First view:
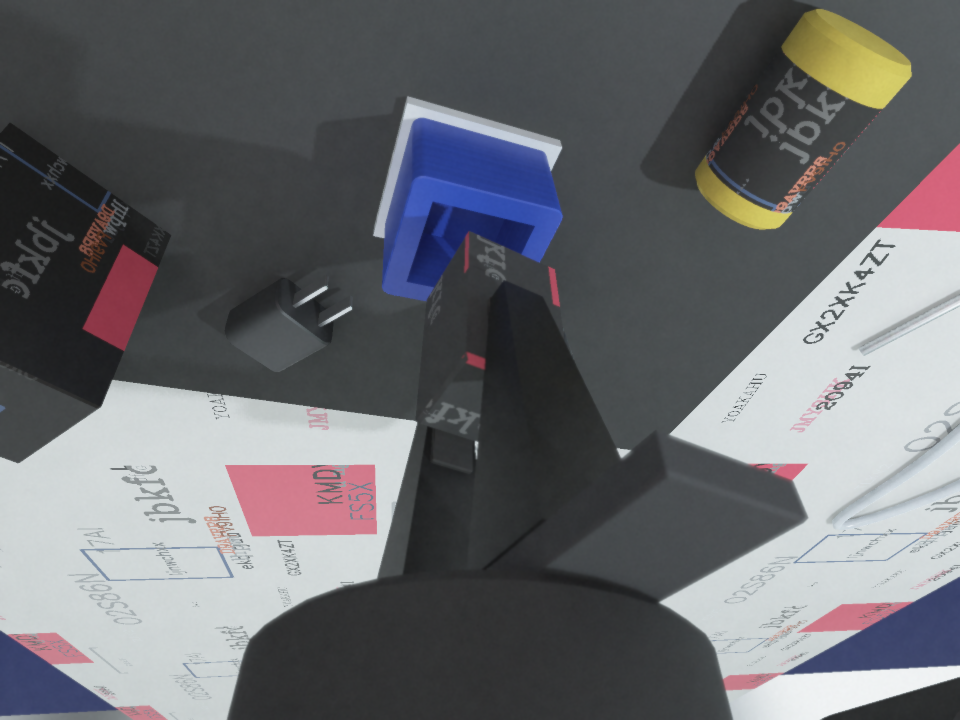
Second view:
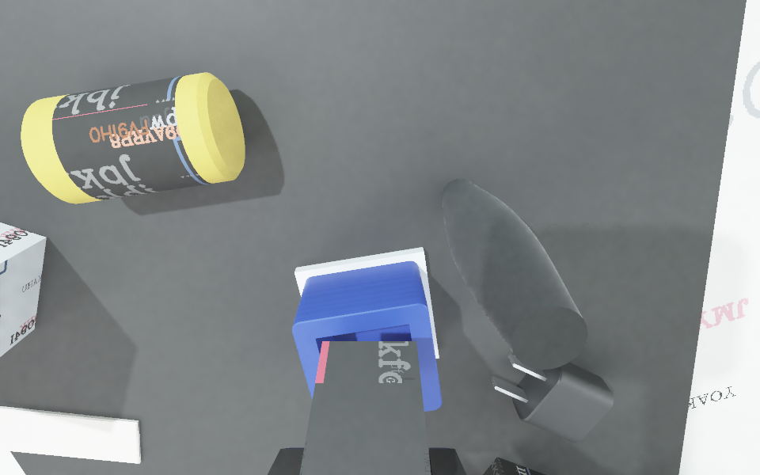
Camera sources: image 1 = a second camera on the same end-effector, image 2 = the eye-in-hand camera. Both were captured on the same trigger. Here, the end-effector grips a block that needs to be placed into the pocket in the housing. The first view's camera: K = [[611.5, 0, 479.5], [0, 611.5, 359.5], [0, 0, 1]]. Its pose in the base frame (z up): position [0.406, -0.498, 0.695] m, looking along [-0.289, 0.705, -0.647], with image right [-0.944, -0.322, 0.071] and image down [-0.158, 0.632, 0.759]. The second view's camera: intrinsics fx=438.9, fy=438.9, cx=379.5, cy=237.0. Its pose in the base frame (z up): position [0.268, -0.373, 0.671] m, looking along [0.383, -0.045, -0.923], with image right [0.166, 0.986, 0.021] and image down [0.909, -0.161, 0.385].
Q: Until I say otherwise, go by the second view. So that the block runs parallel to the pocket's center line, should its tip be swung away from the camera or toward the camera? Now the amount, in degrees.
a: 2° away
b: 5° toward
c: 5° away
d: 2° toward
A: c
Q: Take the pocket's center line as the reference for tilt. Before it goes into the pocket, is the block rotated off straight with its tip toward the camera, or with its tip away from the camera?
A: It's rotated with its tip toward the camera.
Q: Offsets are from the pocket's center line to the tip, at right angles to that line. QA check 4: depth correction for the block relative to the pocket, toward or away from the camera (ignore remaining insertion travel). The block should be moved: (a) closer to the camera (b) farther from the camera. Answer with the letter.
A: b
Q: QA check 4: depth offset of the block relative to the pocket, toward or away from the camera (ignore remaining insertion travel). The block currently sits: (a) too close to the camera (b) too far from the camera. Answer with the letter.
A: a
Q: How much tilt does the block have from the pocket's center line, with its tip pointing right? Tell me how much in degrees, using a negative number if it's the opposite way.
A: 1
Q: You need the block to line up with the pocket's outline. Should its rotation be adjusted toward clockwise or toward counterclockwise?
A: It should be adjusted toward counterclockwise.
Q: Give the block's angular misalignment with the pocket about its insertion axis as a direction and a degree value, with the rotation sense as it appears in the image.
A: clockwise 10 deg
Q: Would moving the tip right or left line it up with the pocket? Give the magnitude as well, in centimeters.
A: Right, 0.01 cm
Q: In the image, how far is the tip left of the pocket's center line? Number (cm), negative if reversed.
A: 0.01
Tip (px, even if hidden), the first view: (489, 282)
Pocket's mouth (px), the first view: (468, 254)
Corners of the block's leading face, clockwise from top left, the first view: (470, 232), (549, 268), (505, 326), (431, 296)
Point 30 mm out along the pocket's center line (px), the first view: (475, 329)
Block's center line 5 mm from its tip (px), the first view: (489, 293)
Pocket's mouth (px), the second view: (370, 369)
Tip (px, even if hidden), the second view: (370, 373)
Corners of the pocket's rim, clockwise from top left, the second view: (315, 338), (409, 324), (421, 397), (334, 410)
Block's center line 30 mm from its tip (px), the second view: (367, 464)
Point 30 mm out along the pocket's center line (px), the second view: (370, 443)
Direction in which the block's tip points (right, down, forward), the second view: [0.00, -0.47, 0.88]
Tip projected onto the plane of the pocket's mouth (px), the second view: (370, 353)
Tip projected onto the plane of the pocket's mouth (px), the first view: (486, 261)
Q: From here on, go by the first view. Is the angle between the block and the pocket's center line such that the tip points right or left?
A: Right
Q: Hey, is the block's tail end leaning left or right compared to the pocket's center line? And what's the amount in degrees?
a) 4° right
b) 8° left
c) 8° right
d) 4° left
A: d
